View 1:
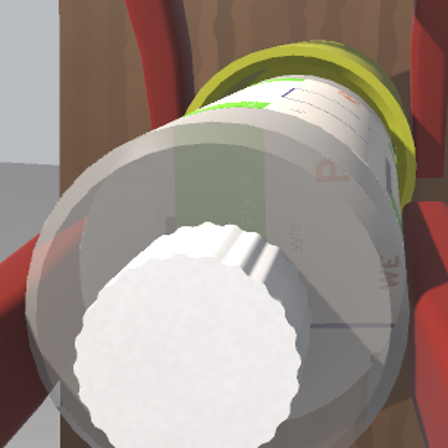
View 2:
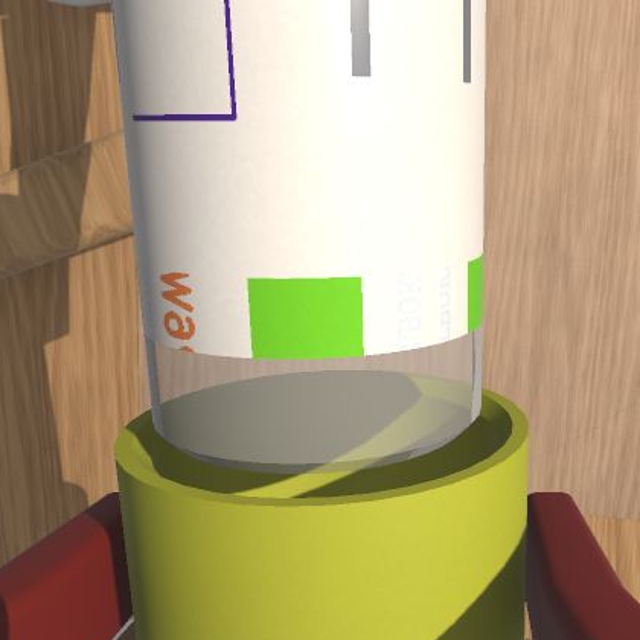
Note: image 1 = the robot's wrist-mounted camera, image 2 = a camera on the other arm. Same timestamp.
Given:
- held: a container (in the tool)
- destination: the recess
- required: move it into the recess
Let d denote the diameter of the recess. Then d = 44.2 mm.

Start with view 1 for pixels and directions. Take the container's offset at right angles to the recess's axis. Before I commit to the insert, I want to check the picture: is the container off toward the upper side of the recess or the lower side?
It's off toward the lower side in the picture.
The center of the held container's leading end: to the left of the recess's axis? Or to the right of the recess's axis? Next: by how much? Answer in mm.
Right, 1 mm
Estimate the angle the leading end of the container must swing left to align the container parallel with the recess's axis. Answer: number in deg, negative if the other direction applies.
0
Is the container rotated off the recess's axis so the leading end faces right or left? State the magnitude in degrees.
0°
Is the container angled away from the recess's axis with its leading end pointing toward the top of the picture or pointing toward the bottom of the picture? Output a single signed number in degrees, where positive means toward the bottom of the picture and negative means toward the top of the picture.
0
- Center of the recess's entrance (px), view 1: (295, 167)
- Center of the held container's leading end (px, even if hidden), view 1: (299, 170)
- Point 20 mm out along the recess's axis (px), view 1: (284, 184)
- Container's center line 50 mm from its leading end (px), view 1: (267, 226)
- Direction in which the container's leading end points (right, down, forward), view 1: [0.00, -0.09, 1.00]
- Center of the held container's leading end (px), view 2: (322, 419)
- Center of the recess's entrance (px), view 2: (328, 423)
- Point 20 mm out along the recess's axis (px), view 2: (321, 270)
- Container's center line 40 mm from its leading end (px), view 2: (308, 100)
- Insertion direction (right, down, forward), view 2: [0.00, 0.96, 0.27]
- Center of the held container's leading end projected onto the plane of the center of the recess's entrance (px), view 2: (322, 421)
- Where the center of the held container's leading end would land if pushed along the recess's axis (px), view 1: (299, 170)
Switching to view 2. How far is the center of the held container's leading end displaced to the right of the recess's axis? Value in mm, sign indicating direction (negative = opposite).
-1
